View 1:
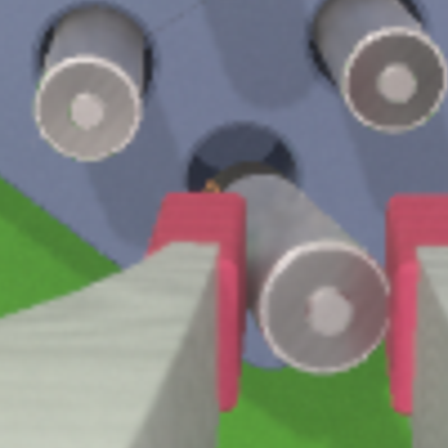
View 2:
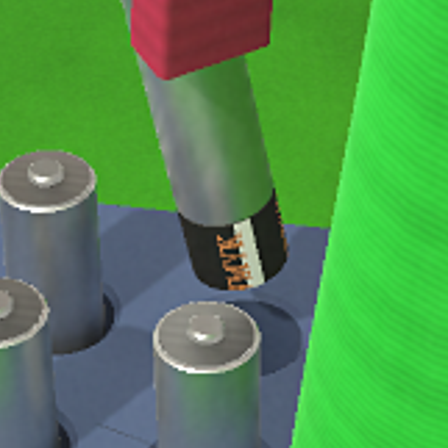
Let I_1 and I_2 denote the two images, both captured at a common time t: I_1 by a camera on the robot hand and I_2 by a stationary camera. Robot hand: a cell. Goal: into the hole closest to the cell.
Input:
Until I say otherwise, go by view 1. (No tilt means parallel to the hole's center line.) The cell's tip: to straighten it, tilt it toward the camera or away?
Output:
Toward, by 8°.

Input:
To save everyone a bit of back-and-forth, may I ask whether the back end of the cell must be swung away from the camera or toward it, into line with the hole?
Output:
Away

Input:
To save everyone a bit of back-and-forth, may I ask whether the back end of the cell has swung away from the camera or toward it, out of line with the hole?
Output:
Toward

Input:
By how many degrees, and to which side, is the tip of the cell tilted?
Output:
6° to the left

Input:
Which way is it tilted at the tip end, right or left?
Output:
left
